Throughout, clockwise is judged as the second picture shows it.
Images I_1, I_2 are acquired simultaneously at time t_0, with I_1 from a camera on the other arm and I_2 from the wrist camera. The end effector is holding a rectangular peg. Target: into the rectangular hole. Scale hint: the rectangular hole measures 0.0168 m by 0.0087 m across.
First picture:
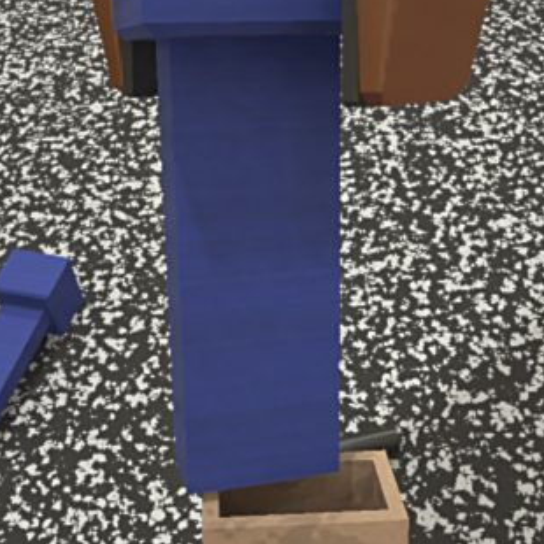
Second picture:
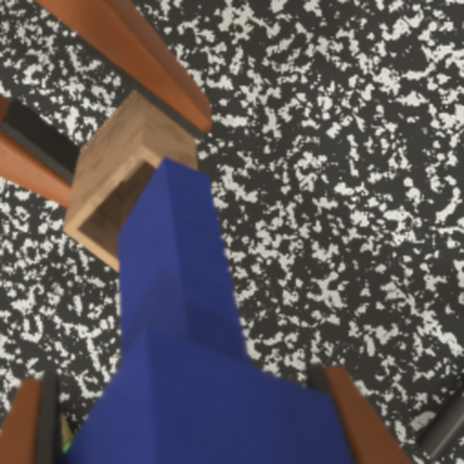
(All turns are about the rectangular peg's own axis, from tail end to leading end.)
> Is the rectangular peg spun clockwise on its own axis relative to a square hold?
Yes
